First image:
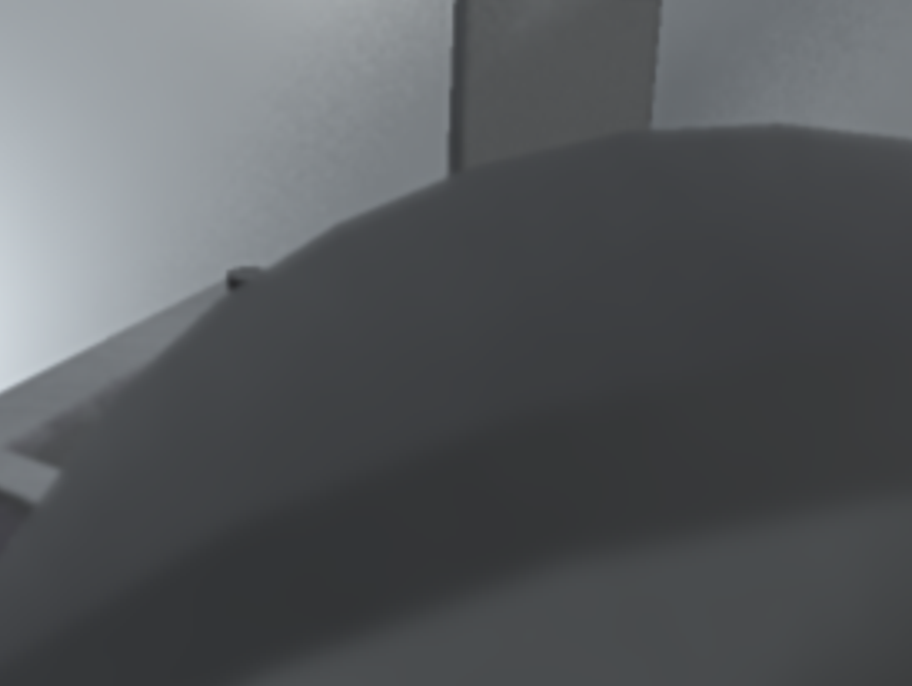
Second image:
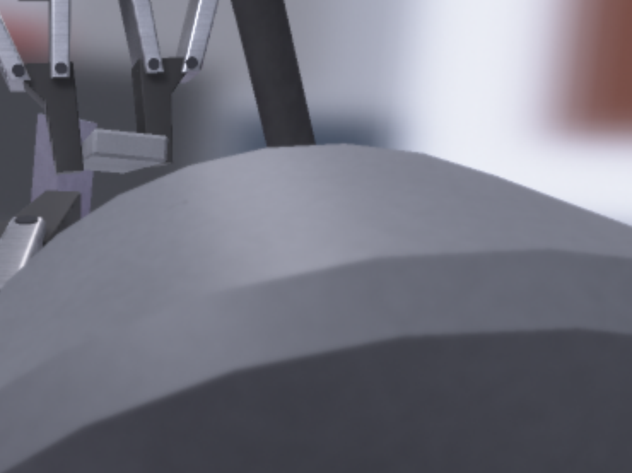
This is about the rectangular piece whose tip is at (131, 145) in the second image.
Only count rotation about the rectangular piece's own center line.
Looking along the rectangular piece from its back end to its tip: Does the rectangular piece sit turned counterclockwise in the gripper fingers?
Yes

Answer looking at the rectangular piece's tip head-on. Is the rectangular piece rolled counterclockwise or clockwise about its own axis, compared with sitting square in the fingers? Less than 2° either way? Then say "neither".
Clockwise

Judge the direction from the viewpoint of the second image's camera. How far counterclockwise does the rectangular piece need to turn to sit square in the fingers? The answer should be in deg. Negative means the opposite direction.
10
